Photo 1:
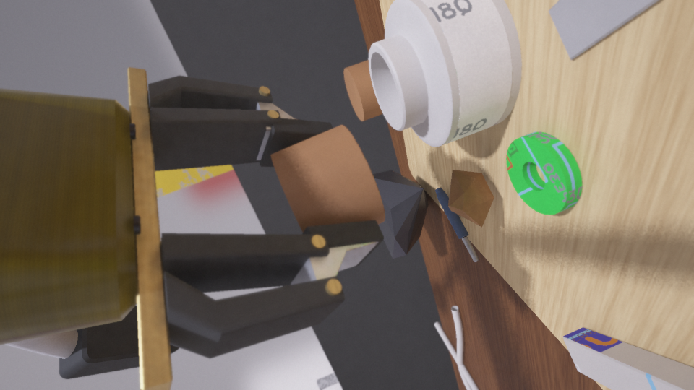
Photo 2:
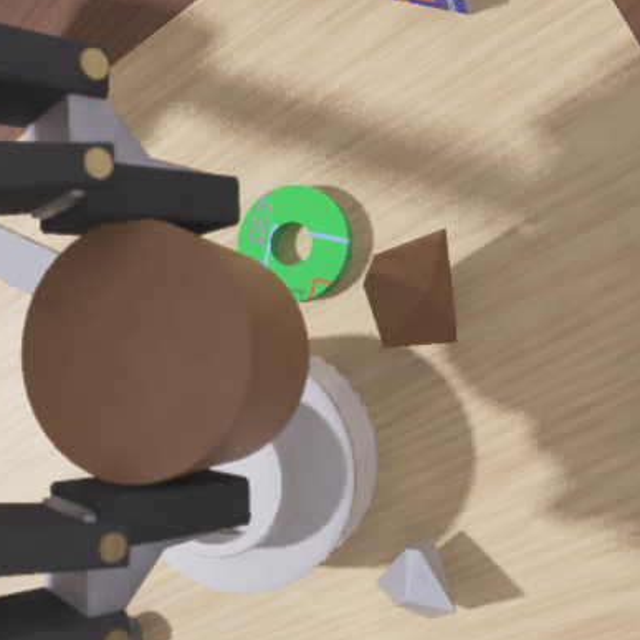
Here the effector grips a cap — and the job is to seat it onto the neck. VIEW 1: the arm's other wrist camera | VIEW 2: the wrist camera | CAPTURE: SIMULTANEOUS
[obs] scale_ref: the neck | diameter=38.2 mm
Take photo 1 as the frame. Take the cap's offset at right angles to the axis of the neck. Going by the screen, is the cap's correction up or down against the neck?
The correction is up on the screen.
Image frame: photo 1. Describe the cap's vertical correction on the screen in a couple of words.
Move it up
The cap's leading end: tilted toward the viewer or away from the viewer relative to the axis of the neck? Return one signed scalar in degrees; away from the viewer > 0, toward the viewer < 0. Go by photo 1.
1
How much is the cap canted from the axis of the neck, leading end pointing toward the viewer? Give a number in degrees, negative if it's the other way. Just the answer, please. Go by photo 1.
-1
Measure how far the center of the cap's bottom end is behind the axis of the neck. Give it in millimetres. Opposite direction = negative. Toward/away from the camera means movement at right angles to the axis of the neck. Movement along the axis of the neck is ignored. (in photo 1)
-9
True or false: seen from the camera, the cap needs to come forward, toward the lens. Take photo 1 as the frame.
False
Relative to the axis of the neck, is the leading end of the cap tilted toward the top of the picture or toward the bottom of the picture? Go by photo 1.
up
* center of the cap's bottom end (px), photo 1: (362, 174)
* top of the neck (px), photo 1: (384, 89)
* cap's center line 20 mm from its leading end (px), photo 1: (317, 193)
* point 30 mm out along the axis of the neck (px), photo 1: (319, 113)
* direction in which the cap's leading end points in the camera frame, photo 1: [0.91, -0.40, 0.09]
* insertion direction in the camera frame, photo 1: [0.93, -0.36, 0.07]
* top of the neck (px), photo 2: (207, 478)
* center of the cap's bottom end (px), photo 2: (206, 356)
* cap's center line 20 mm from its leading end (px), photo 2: (158, 353)
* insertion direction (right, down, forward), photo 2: [0.41, -0.03, 0.91]
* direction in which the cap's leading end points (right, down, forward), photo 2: [0.40, 0.02, 0.91]
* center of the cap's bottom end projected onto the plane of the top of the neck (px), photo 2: (249, 354)
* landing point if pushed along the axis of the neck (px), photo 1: (413, 154)
